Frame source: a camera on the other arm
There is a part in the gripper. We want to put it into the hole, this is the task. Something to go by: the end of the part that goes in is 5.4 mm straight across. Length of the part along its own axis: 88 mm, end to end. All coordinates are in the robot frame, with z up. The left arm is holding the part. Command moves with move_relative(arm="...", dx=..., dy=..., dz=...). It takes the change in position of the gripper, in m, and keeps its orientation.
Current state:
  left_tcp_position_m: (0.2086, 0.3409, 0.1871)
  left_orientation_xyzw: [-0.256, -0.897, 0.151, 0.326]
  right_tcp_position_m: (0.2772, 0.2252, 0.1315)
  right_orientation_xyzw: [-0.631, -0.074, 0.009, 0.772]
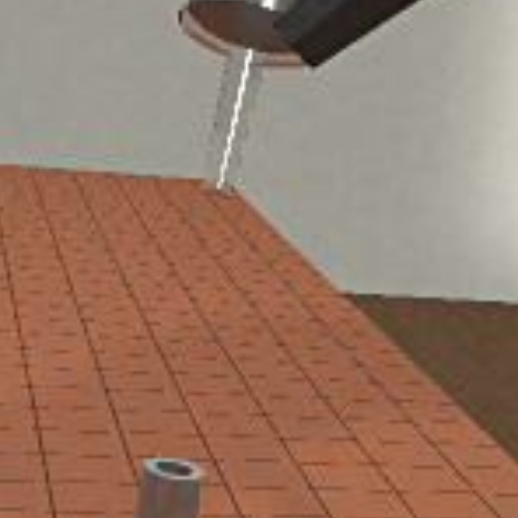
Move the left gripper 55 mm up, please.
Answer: move_relative(arm="left", dx=0.0000, dy=0.0000, dz=0.0550)
